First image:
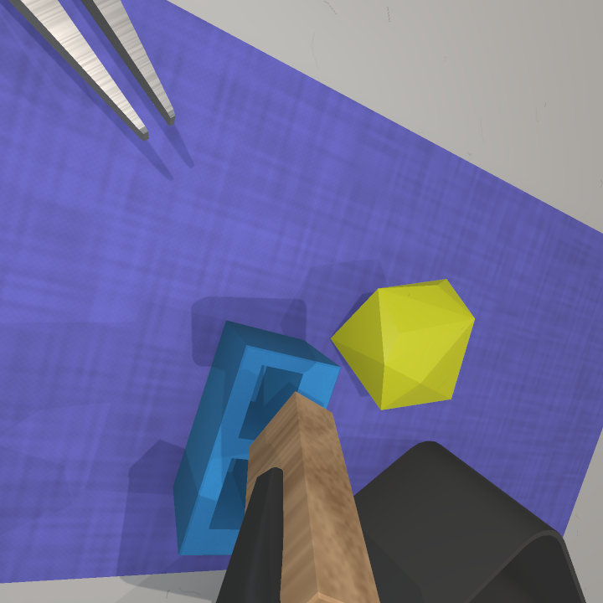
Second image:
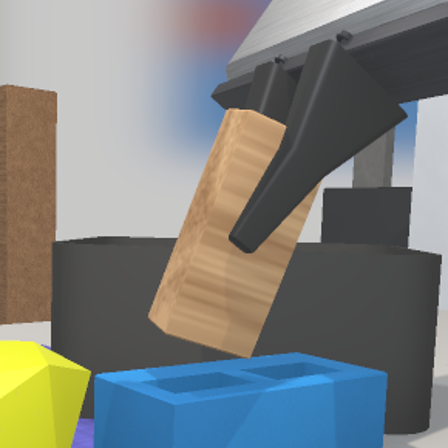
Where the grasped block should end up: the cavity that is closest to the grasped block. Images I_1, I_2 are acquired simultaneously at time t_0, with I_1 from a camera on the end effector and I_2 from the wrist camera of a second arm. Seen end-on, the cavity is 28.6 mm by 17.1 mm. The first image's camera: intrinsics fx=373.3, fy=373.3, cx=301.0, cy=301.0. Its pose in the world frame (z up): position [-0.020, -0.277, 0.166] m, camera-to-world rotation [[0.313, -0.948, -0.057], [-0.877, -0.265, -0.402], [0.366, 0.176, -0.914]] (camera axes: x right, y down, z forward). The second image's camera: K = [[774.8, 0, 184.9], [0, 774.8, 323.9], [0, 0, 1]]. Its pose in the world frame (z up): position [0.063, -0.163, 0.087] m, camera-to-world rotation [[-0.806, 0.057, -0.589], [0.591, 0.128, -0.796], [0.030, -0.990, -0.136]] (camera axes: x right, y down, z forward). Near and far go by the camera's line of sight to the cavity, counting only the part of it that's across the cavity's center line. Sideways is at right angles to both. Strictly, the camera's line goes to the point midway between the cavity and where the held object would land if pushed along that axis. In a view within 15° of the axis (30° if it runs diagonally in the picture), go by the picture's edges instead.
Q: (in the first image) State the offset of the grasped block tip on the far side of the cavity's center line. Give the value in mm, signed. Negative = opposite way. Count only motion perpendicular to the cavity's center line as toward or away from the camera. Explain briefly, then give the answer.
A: The first image: tip at (290, 428), cavity at (271, 405)
The second image: tip at (197, 339), cavity at (198, 382)
Let g be the gap along the axis, d the offset away from the first image's camera, and s the offset to the right in the first image
s ≈ 0.9 mm
In the first image it looks 10.4 mm out along the axis: 0.51 g + 0.86 d - 0.01 s = 10.4
In the second image it looks 12.3 mm out along the axis: 0.98 g + 0.21 d + 0.01 s = 12.3
Solving: g = 11.4 mm, d = 5.3 mm
=> 5.3

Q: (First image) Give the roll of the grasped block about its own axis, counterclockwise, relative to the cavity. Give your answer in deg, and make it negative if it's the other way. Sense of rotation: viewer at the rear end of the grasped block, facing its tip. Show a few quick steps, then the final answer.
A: Across its tip, its midline runs from (273, 419) to (307, 438)
Matched to the cavity, that would run from (270, 423) to (310, 434)
So it's rolled about 15° clockwise
=> -15

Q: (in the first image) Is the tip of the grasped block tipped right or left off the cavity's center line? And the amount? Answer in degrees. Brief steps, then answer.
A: Tip at (290, 428)
50 mm back along its center line: (302, 577)
If it were straight, that would be at (364, 535)
The difference has a component of 76.7 px left
At about 4.63 px/mm, that's 76.7 / 4.63 = 16.6 mm
Its rear end leans asin(16.6 / 50) = 19° that way, so its tip points right
=> 19 degrees right
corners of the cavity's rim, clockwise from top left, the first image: (262, 365), (303, 373), (280, 443), (238, 438)
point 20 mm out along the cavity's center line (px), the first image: (289, 431)
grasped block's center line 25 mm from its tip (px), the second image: (229, 258)
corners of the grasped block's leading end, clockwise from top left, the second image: (149, 319), (226, 343), (246, 359), (165, 334)
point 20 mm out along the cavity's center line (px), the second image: (200, 312)
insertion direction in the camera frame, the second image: [-0.03, 0.99, 0.14]
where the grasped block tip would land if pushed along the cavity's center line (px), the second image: (196, 378)
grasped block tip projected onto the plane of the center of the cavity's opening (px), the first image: (280, 414)

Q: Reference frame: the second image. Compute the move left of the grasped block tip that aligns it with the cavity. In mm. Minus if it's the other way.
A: -0.6

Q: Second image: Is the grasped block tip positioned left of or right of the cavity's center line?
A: left
